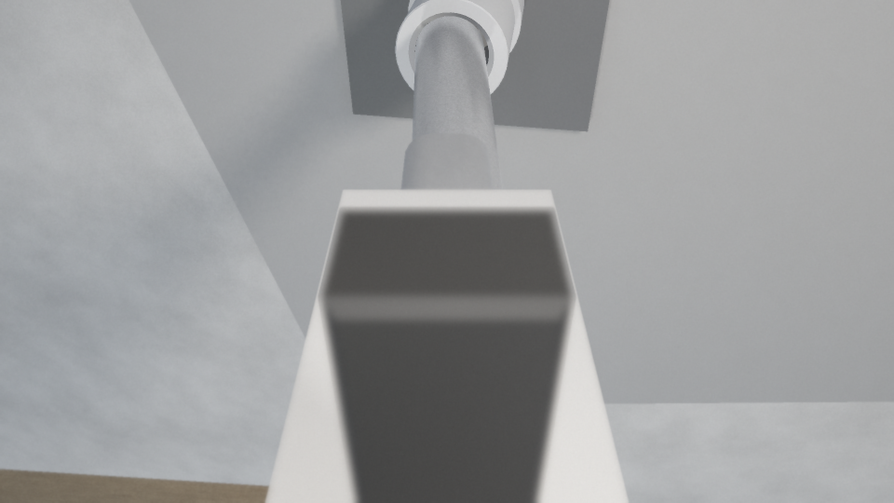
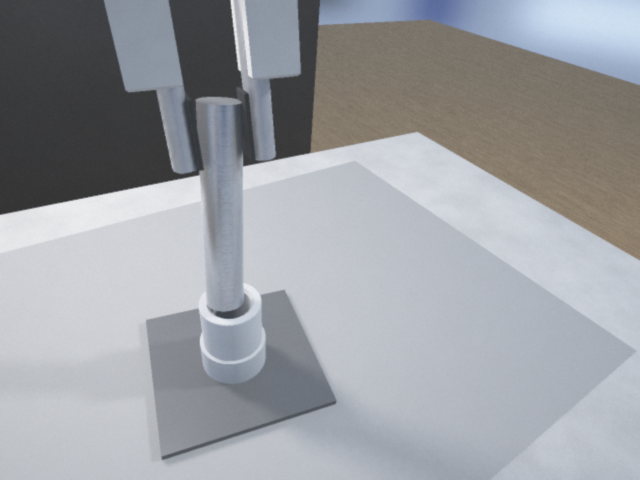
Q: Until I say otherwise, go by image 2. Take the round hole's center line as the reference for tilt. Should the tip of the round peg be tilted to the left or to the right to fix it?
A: The tip should be tilted to the right.
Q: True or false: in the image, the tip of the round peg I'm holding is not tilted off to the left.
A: False
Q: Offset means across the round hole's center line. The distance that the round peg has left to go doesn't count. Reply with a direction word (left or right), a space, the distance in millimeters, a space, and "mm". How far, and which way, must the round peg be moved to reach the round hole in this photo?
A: right 2.6 mm
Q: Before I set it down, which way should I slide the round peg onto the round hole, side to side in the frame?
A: Right
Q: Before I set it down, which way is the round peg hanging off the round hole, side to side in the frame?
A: Left
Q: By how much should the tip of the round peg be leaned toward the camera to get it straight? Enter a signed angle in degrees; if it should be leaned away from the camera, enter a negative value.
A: -10.3°
